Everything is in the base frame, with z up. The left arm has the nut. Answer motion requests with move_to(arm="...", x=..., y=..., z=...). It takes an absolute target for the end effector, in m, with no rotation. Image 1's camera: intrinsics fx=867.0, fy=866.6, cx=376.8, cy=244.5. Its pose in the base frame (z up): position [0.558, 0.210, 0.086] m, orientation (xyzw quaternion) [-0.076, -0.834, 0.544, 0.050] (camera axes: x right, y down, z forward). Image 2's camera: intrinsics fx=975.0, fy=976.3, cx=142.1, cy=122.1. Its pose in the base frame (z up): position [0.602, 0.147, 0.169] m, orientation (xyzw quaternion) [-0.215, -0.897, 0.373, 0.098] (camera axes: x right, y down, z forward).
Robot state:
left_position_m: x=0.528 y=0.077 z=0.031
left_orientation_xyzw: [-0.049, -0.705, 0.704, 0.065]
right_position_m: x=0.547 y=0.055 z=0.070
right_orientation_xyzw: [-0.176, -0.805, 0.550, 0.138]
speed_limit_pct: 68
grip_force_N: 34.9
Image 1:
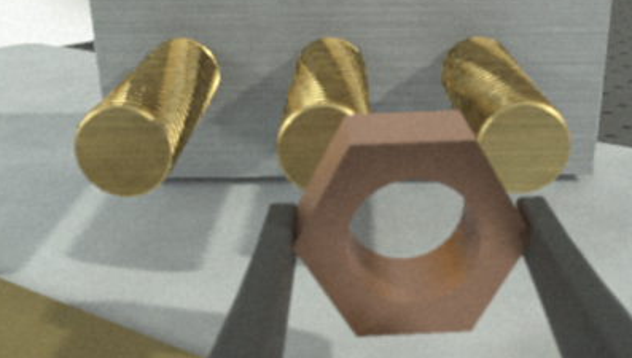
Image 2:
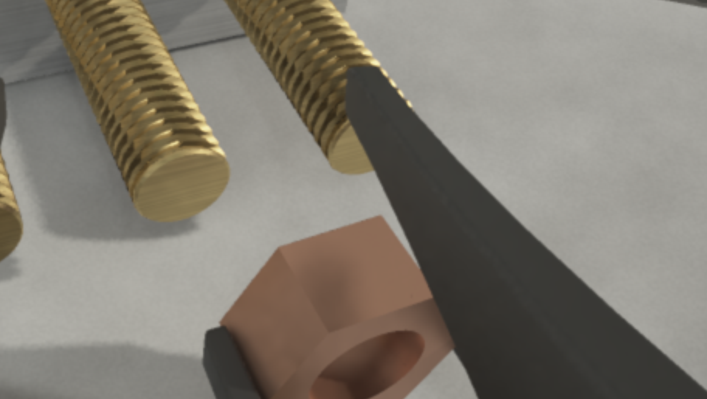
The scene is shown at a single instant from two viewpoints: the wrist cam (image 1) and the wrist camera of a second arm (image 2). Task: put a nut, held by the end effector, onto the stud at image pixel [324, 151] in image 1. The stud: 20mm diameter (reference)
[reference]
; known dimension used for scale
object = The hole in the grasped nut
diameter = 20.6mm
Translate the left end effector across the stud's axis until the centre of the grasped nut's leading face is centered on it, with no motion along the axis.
move_to(arm="left", x=0.542, y=0.075, z=0.032)

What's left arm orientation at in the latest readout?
[-0.049, -0.705, 0.704, 0.065]
